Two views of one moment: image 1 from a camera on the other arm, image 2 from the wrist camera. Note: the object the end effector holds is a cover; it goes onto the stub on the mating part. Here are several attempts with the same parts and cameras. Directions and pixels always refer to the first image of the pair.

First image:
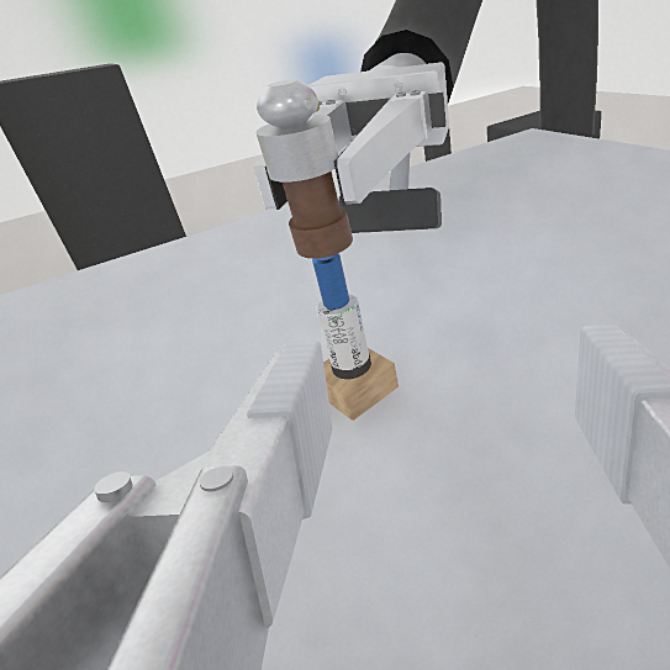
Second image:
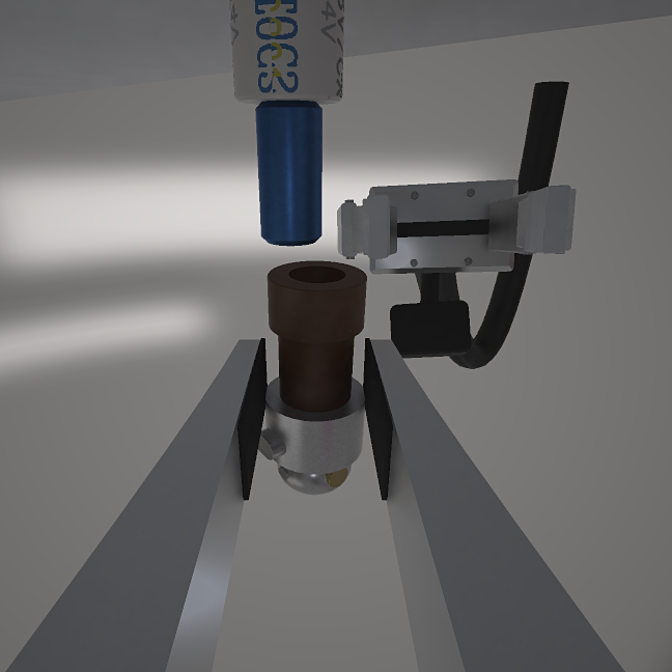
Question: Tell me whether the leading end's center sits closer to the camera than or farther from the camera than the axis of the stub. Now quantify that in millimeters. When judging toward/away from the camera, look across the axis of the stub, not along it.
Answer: Closer, 12.1 mm
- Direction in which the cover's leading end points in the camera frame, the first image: [0.14, 0.83, 0.54]

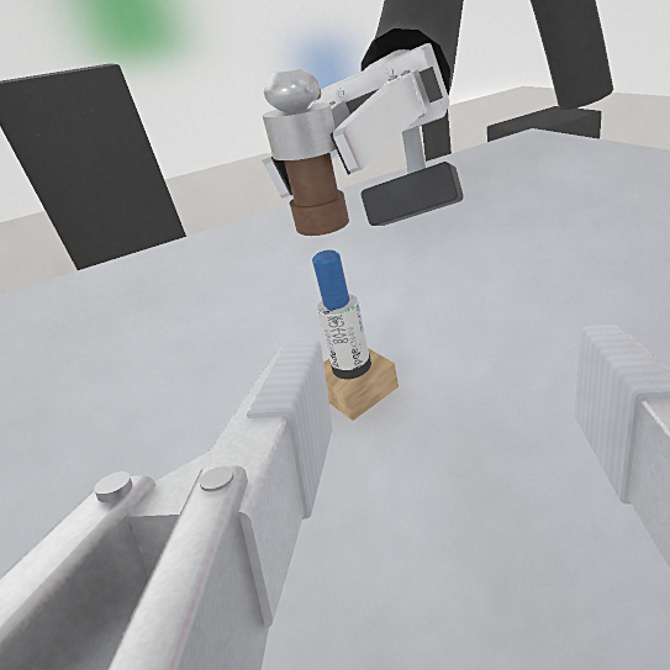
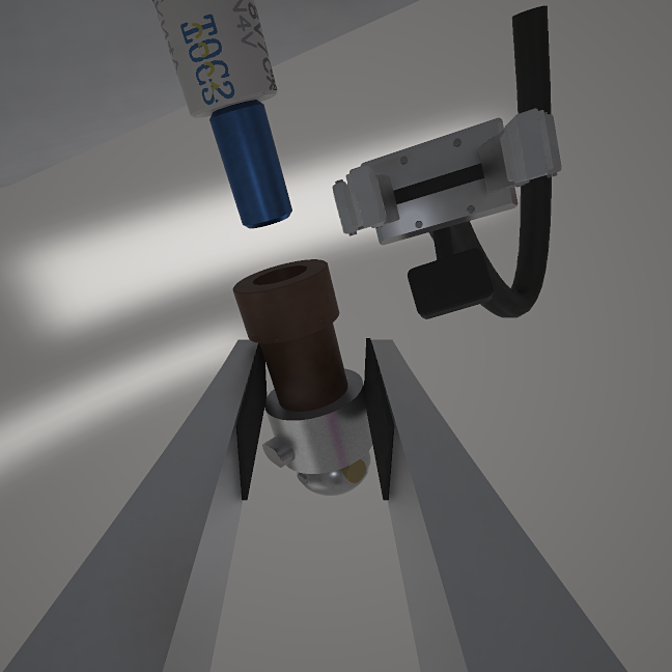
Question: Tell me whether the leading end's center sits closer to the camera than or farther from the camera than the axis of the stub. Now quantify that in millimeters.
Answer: Farther, 5.5 mm
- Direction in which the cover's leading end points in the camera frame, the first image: [0.13, 0.86, 0.49]

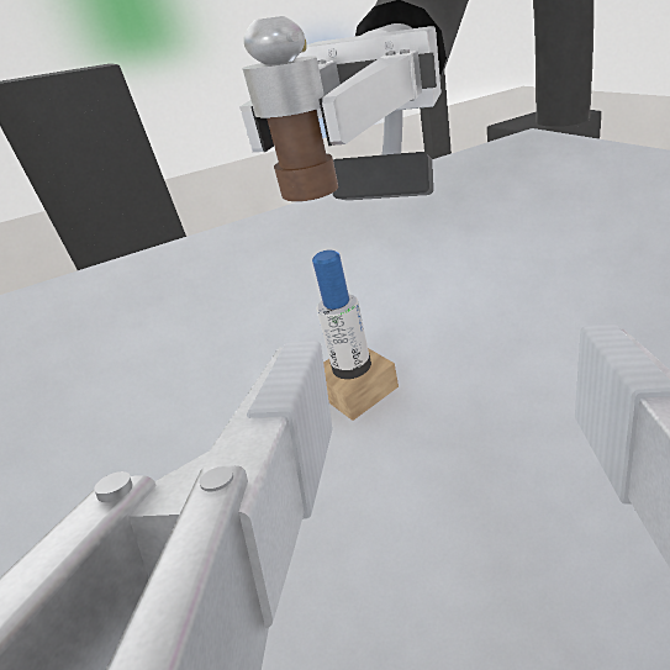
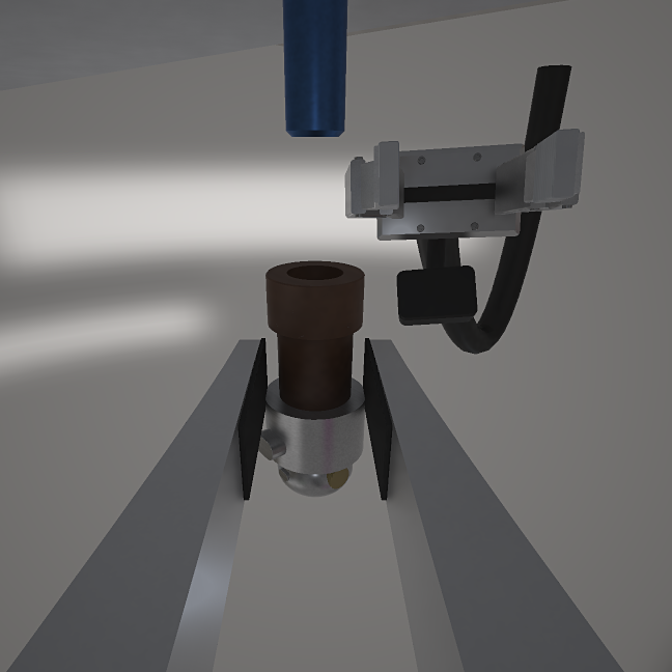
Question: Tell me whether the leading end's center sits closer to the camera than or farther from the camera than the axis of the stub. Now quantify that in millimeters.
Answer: 0.0 mm
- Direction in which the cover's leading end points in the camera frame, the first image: [0.12, 0.85, 0.51]

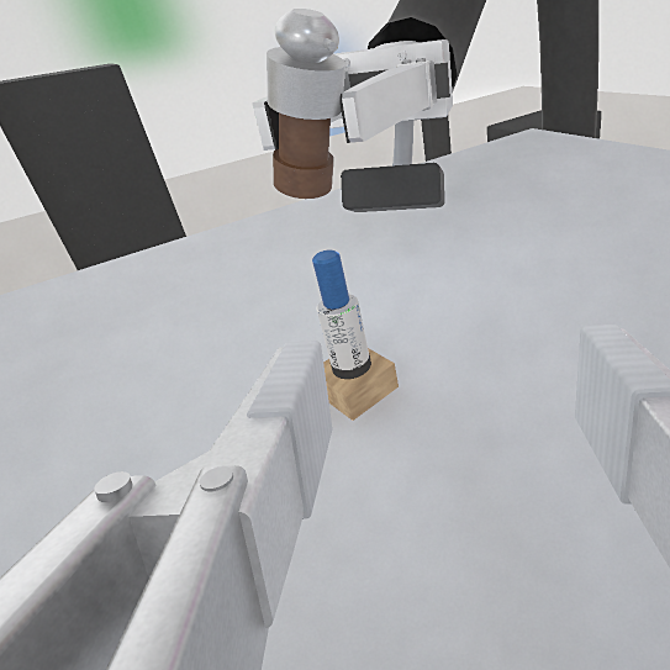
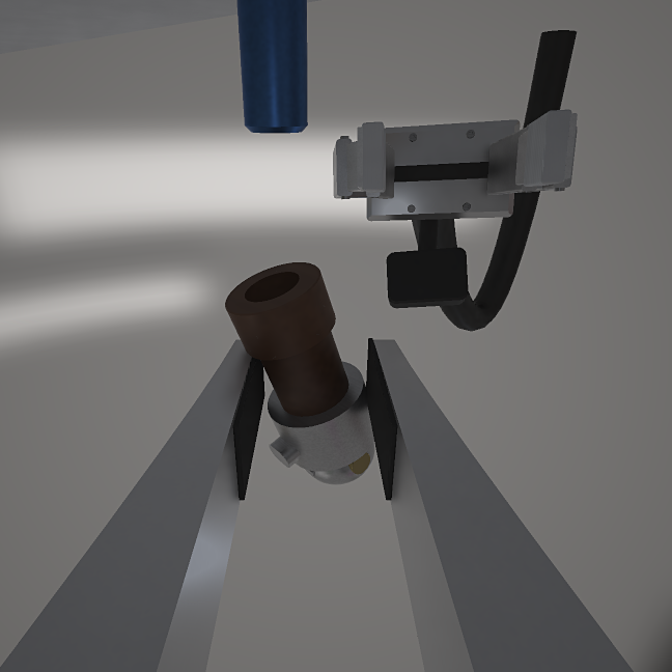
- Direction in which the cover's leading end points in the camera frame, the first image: [-0.16, 0.76, 0.63]

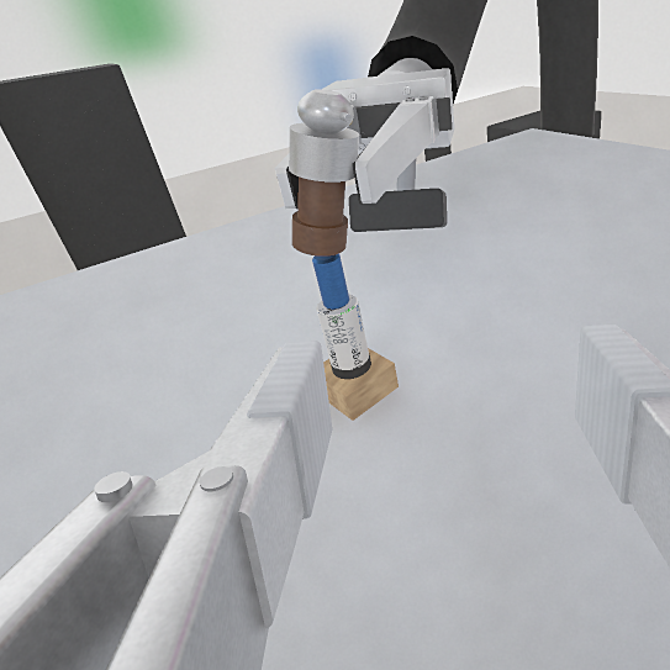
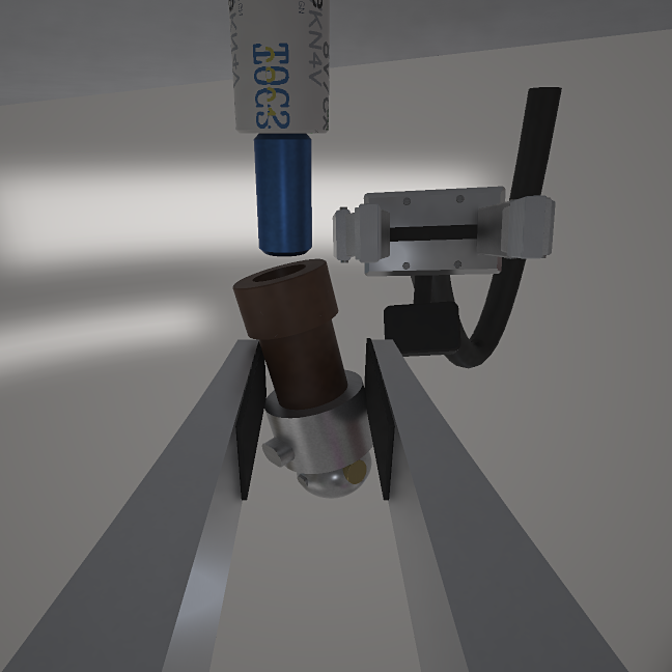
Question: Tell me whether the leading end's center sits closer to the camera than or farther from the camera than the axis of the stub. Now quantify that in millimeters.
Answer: Farther, 0.5 mm
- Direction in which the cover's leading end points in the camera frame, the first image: [-0.14, 0.87, 0.48]
